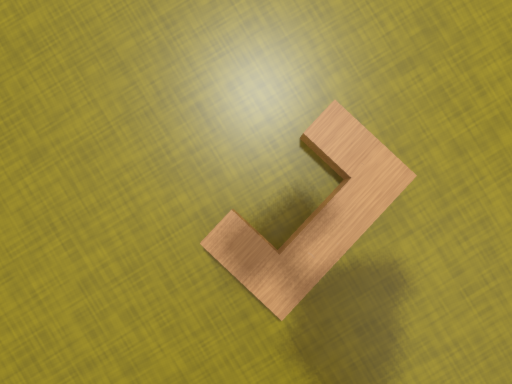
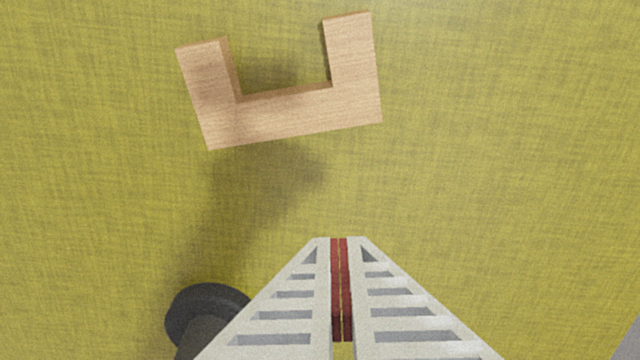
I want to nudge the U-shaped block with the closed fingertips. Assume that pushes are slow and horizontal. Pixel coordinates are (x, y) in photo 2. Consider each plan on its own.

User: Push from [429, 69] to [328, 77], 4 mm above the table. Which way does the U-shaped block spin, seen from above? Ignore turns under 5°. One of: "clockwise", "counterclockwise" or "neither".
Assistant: neither

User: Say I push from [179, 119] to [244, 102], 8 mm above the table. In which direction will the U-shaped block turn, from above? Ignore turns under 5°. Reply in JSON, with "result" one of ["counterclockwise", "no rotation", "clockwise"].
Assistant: {"result": "no rotation"}

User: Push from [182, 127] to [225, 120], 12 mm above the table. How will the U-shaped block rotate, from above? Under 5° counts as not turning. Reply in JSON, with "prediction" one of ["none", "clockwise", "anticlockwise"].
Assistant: {"prediction": "none"}

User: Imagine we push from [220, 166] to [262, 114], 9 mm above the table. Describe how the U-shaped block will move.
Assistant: It slides, and turns clockwise by about 10° (seen from above).

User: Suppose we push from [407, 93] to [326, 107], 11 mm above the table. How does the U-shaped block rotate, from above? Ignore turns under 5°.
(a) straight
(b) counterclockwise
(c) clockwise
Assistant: c

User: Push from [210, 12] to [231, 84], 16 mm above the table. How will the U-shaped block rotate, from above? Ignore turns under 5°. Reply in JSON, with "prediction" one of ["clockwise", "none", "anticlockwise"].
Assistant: {"prediction": "anticlockwise"}

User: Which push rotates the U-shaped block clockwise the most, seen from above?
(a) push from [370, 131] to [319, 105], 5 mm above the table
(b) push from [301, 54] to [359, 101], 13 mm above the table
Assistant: (b)

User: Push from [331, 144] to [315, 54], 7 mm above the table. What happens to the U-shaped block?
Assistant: It slides, and turns counterclockwise by about 35° (seen from above).

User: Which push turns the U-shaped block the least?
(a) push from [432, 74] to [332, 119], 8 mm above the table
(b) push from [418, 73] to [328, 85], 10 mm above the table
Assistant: (b)
